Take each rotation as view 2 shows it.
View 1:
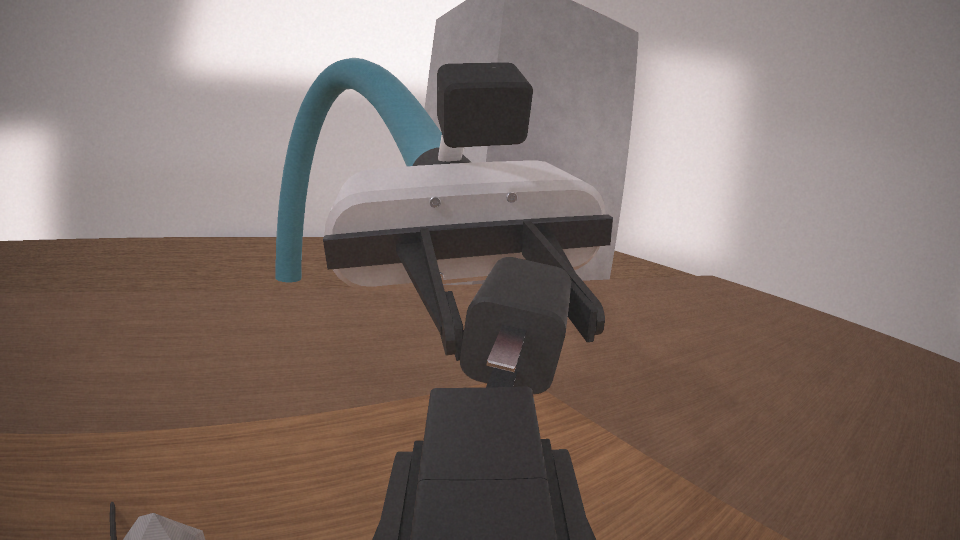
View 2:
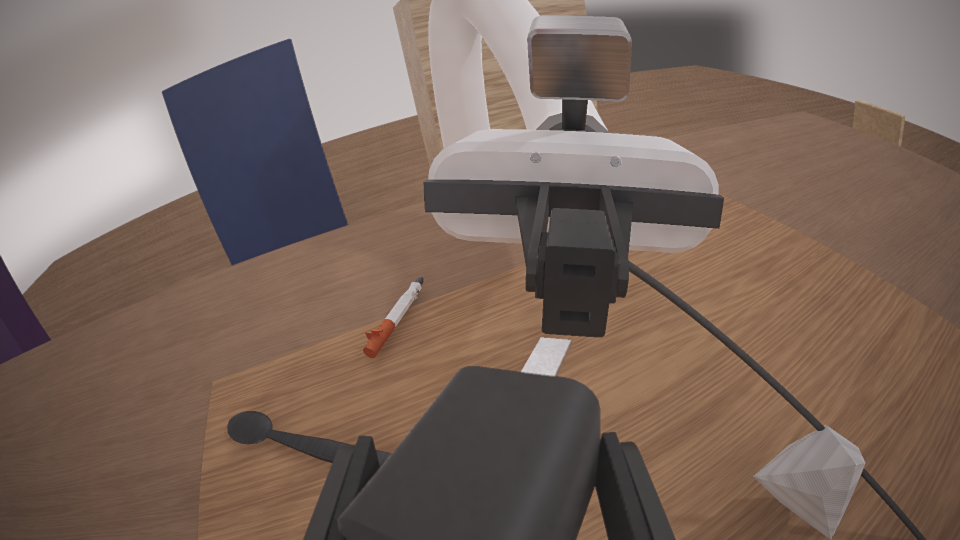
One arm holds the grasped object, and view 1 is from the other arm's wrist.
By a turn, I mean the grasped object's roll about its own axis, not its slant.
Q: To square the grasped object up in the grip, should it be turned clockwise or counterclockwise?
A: Clockwise
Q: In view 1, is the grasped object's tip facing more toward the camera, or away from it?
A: Toward
